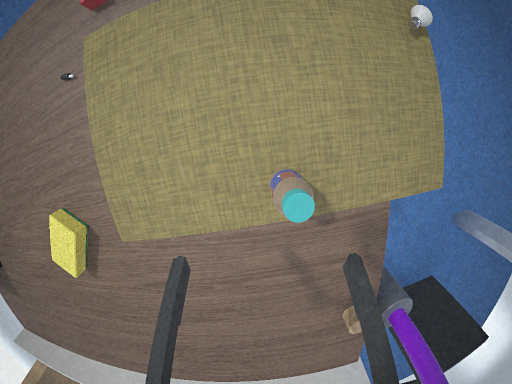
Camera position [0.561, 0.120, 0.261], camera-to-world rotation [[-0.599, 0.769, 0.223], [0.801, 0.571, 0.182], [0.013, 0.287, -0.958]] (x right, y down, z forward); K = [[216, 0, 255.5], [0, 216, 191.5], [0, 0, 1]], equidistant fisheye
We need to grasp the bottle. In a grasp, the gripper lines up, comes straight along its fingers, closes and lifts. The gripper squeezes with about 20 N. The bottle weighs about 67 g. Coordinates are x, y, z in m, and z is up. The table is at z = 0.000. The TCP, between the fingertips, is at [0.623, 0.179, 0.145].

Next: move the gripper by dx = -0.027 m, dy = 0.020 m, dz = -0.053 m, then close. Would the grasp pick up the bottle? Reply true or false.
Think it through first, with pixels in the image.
Open fingertips: [240, 218] and [356, 216]
Their height above the table: 0.092 m
Way in: clear.
Between the pads: nothing. They close 0.002 m short of it.
Answer: false

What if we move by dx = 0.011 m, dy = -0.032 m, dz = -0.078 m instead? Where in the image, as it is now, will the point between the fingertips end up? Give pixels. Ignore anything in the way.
[229, 207]

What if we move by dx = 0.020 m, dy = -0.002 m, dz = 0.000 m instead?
[248, 282]

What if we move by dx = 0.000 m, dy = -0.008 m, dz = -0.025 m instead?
[258, 240]

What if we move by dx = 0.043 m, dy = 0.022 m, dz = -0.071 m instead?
[255, 261]

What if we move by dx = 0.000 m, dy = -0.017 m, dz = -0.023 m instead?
[248, 235]

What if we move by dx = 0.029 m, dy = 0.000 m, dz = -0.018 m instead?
[244, 275]

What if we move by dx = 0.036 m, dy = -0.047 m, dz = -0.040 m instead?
[195, 236]

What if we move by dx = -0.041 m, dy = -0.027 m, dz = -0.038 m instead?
[270, 178]
